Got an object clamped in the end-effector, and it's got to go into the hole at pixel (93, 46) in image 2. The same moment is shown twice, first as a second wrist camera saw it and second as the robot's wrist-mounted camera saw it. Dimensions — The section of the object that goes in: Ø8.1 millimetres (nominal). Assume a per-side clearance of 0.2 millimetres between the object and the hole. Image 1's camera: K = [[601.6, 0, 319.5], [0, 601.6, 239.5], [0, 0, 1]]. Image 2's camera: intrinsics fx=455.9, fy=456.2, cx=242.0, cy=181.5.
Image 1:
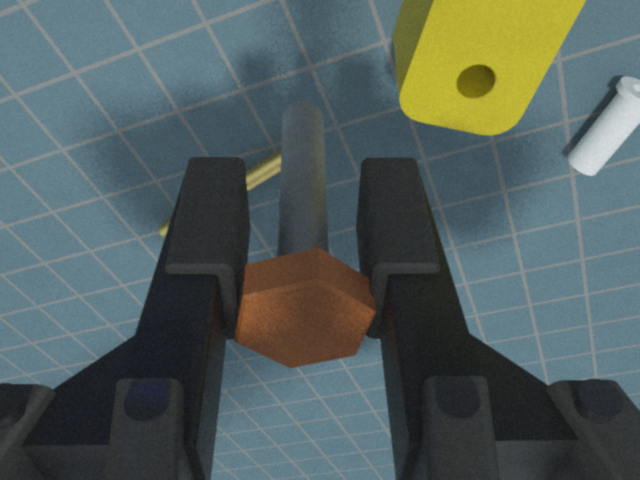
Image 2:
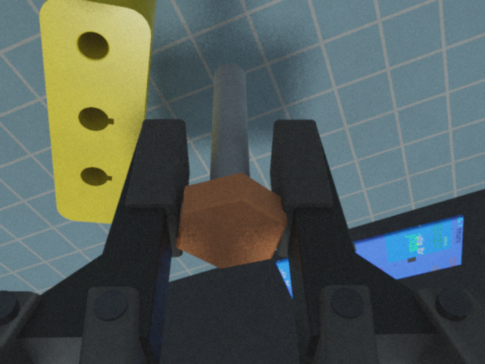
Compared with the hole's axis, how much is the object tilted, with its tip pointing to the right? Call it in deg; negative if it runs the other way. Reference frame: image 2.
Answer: 3

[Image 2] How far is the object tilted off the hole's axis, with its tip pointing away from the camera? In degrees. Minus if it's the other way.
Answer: -1
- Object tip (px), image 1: [303, 118]
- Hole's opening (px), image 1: [476, 82]
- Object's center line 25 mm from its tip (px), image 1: [303, 202]
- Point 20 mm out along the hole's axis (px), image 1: [490, 138]
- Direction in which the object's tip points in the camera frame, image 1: [-0.02, -0.71, 0.70]
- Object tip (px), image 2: [229, 77]
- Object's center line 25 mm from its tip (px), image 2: [229, 140]
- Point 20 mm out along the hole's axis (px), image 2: [80, 86]
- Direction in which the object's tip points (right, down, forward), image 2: [-0.02, -0.71, 0.70]
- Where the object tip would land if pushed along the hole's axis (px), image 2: [226, 45]
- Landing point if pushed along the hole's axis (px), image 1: [307, 74]

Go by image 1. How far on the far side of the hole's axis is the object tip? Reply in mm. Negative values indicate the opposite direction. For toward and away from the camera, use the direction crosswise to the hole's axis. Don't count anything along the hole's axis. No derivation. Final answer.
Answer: -7.3

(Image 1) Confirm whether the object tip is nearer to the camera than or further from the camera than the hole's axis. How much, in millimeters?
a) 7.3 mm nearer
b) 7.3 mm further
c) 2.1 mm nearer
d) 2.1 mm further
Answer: a
